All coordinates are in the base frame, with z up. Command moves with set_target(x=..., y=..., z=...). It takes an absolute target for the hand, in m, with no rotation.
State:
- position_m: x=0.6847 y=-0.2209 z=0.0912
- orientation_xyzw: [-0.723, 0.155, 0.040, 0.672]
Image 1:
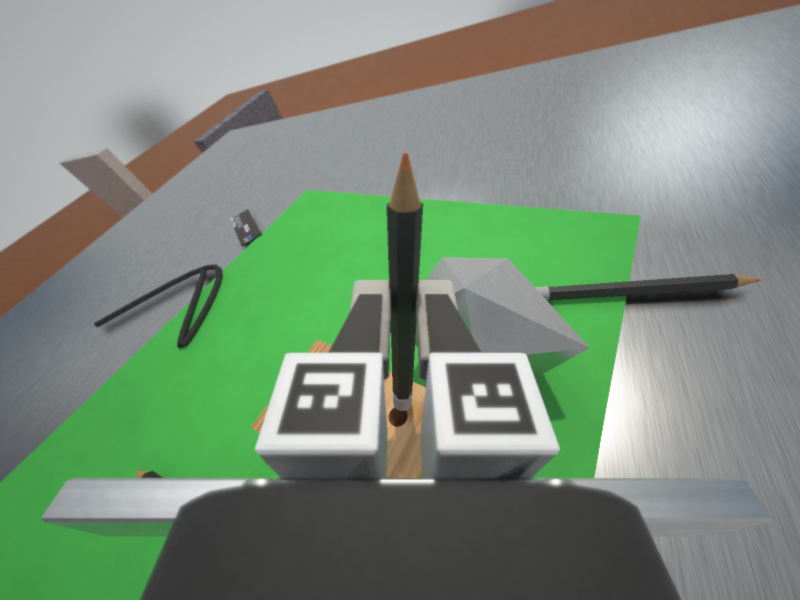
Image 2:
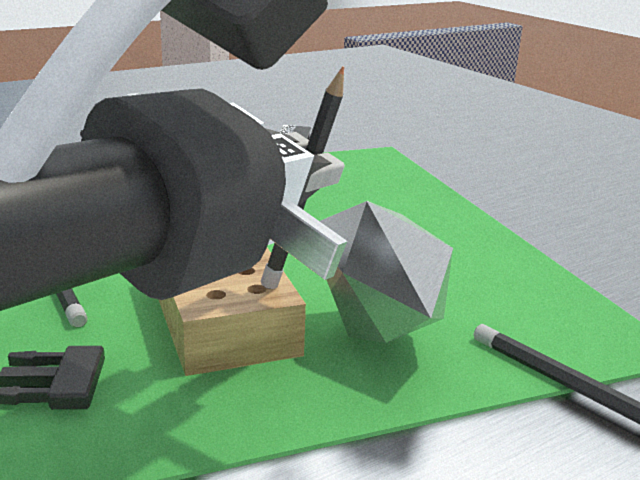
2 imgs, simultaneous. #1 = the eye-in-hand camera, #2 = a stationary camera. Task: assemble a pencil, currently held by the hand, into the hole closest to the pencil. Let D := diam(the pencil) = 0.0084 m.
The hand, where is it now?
x=0.6847 y=-0.2209 z=0.0912
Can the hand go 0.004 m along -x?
set_target(x=0.6807, y=-0.2209, z=0.0912)
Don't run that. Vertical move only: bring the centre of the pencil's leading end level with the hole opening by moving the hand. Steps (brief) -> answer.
Now at x=0.6847 y=-0.2209 z=0.0912
Move by x=0.0000 y=0.0000 z=-0.0010
x: 0.6847 + 0.0000 = 0.6847
y: -0.2209 + 0.0000 = -0.2209
z: 0.0912 - 0.0010 = 0.0902
Answer: set_target(x=0.6847, y=-0.2209, z=0.0902)
